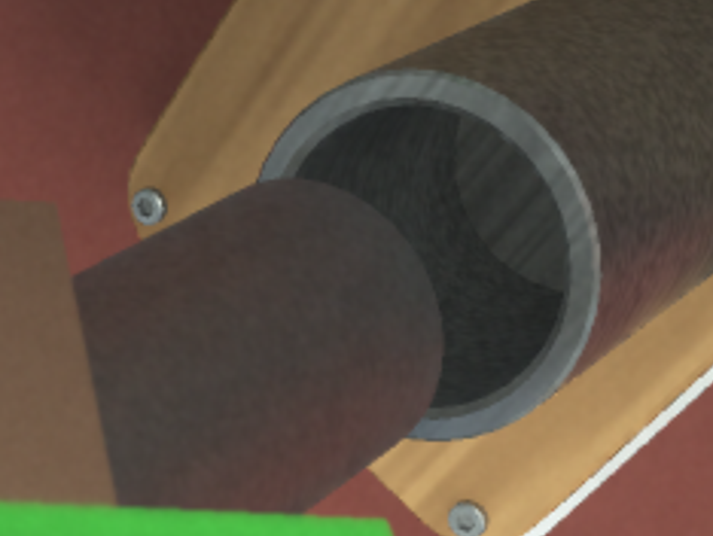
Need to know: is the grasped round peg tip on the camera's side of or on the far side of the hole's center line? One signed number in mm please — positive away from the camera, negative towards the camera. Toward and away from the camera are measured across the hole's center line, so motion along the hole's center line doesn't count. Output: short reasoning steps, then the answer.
Tip at [315, 318], hole at [408, 264]
Gap along the axis ≈ 4.4 mm
Pushed straight in, it lands at [342, 302]
Its miss has a component of 76.6 px away from the camera
Scale that way ≈ 10.53 px/mm
Offset = 76.6 / 10.53 = 7.3 mm
=> 7.3
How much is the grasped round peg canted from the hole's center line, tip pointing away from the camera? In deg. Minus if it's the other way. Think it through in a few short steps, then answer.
Tip at [315, 318]
20 mm back along its center line: [179, 403]
If it were straight, that would be at [182, 397]
The difference has a component of 5.6 px away from the camera
At about 10.12 px/mm, that's 5.6 / 10.12 = 0.6 mm
Its tail end leans asin(0.6 / 20) = 2° that way, so its tip points towards the camera
=> -2
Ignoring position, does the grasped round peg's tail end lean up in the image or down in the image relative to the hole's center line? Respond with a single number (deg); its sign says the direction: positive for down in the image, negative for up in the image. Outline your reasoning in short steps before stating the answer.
Tip at [315, 318]
20 mm back along its center line: [179, 403]
If it were straight, that would be at [182, 397]
The difference has a component of 4.3 px down in the image
At about 12.86 px/mm, that's 4.3 / 12.86 = 0.3 mm
Its tail end leans asin(0.3 / 20) = 1° that way, so its tip points up in the image
=> 1
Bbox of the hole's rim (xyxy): [273, 107, 560, 410]
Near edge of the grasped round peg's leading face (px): [412, 262]
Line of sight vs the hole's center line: 32 degrees
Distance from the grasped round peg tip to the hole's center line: 7.3 mm
